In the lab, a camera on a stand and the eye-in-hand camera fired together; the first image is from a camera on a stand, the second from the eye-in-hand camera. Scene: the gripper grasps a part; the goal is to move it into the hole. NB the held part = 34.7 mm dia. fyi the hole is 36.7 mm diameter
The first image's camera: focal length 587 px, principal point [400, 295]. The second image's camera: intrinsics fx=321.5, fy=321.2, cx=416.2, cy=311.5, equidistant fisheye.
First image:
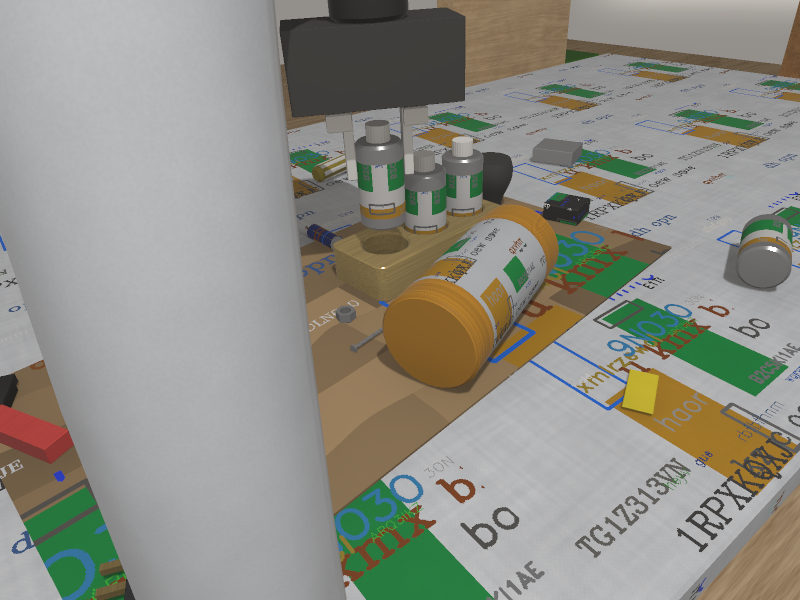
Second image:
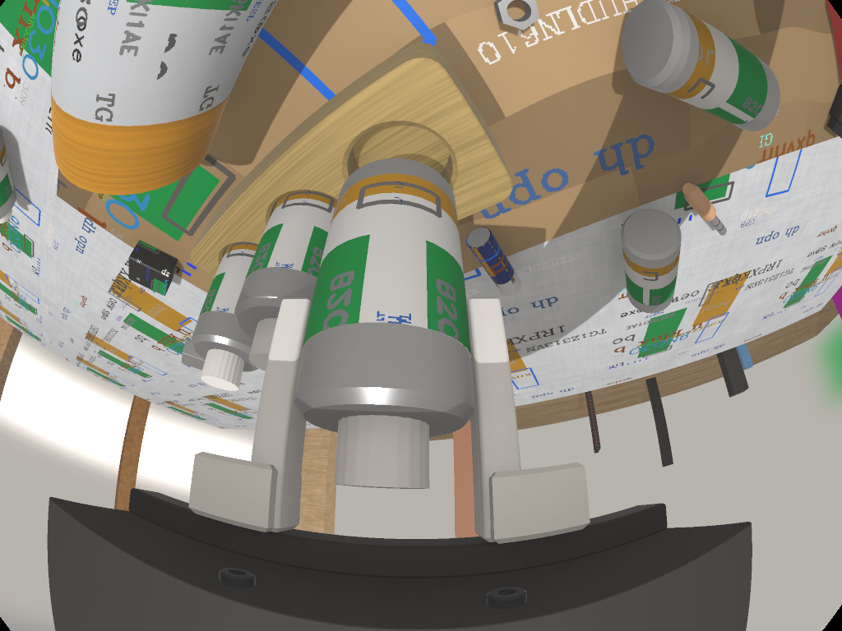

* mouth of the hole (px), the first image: [385, 242]
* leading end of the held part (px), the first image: [383, 221]
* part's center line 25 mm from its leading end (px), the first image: [381, 191]
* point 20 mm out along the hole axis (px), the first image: [383, 219]
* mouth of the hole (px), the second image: [399, 172]
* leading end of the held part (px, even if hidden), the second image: [396, 203]
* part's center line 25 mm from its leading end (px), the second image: [392, 266]
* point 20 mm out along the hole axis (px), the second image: [396, 208]
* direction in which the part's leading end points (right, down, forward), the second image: [0.01, -0.85, 0.53]
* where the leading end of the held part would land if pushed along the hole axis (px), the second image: [399, 171]
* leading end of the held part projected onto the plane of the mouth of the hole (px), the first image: [385, 242]
